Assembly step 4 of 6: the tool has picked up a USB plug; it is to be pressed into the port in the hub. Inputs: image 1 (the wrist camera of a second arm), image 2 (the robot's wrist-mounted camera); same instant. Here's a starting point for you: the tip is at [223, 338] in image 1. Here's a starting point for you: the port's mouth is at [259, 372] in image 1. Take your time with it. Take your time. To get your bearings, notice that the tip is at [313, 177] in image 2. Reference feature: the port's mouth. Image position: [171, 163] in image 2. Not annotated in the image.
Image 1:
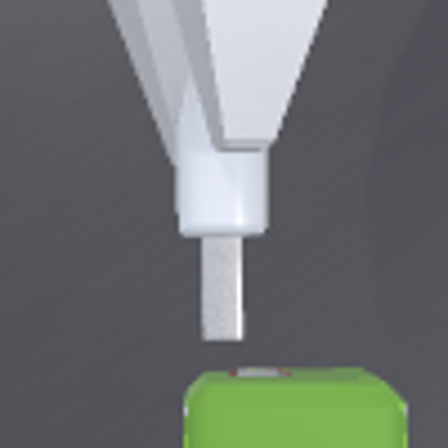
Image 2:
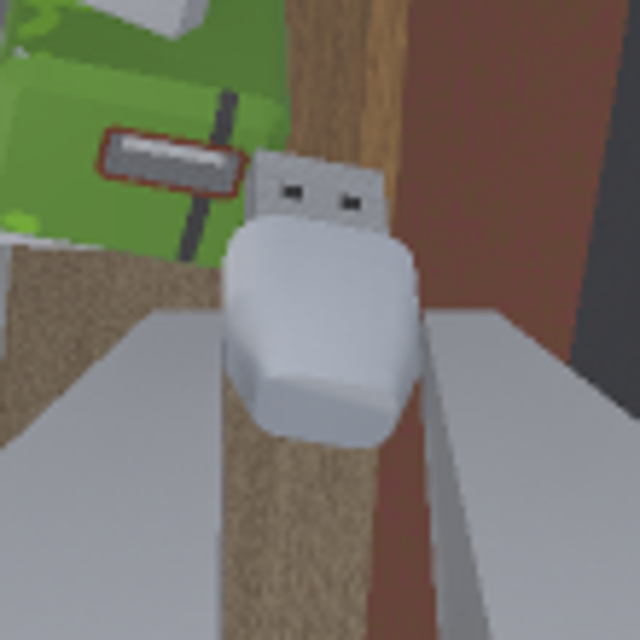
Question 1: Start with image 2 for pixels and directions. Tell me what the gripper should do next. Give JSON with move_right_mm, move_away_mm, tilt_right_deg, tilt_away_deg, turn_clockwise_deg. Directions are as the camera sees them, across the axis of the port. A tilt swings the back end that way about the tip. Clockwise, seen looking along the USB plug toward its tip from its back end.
{"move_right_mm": -13.1, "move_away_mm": 0.8, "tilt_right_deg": 0, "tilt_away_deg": 0, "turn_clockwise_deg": 0}
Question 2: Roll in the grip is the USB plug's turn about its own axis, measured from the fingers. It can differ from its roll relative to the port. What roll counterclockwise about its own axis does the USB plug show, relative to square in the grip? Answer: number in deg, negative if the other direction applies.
-14
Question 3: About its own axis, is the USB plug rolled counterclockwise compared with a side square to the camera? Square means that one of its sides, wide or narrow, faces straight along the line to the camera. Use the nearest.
No
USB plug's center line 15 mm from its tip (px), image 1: [221, 208]
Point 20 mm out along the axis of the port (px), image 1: [258, 184]
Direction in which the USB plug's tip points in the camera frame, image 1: [0.01, 1.00, 0.04]
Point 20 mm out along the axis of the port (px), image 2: [165, 308]
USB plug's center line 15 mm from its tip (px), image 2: [319, 286]
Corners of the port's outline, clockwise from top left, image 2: [111, 131], [241, 155], [229, 194], [102, 171]
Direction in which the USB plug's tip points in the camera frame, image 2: [0.04, -0.64, 0.77]
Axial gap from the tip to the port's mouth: 3.2 mm
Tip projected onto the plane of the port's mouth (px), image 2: [312, 155]
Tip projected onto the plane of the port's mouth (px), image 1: [223, 366]
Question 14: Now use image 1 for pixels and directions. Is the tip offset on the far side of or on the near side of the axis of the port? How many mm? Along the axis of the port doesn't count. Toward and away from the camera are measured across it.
12.4 mm to the far side
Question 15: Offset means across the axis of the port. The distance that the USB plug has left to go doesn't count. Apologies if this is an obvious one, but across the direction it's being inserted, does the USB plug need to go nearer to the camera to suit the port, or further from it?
nearer
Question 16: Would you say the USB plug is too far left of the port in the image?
Yes
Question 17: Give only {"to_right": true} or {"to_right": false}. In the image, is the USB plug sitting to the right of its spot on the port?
{"to_right": false}
